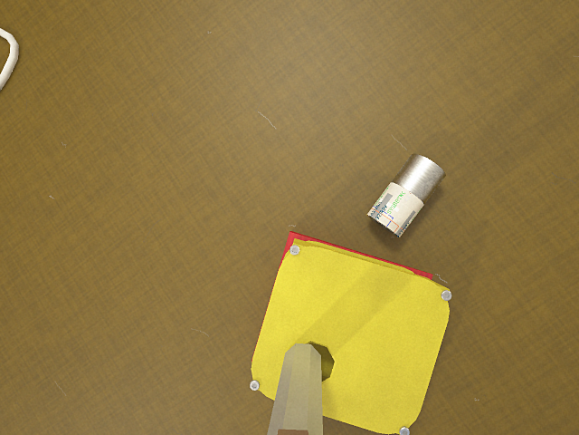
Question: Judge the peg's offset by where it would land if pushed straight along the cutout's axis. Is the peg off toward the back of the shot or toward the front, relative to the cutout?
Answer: Toward the front
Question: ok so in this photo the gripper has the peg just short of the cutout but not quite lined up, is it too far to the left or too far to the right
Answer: too far to the left
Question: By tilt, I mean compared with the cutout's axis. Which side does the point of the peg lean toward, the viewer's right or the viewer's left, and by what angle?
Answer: The viewer's right, 3°
